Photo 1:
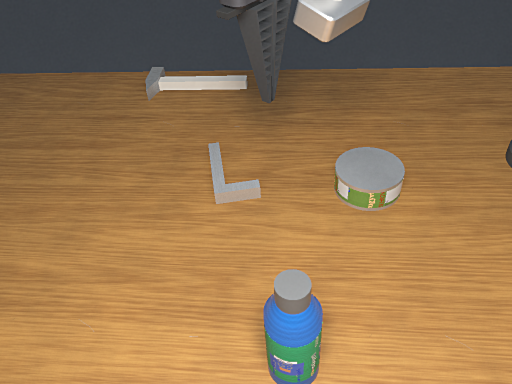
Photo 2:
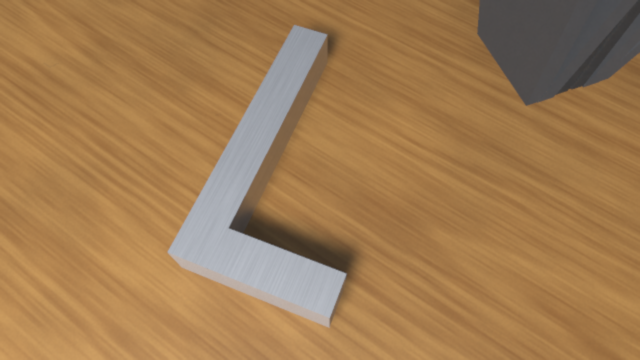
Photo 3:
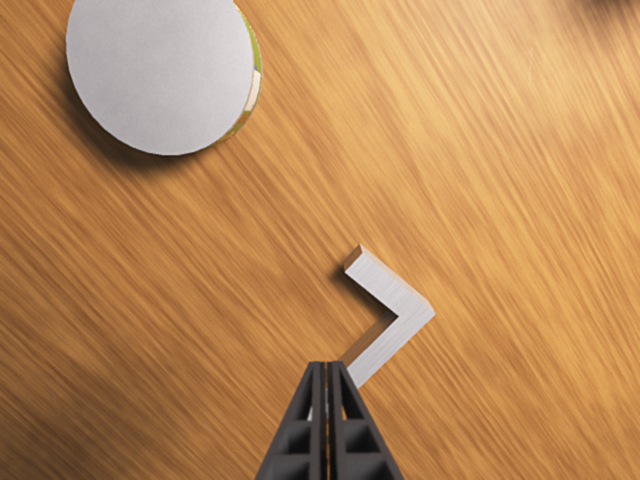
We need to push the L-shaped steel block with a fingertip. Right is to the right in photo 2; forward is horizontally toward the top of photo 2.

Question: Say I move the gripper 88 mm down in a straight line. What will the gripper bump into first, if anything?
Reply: Nothing
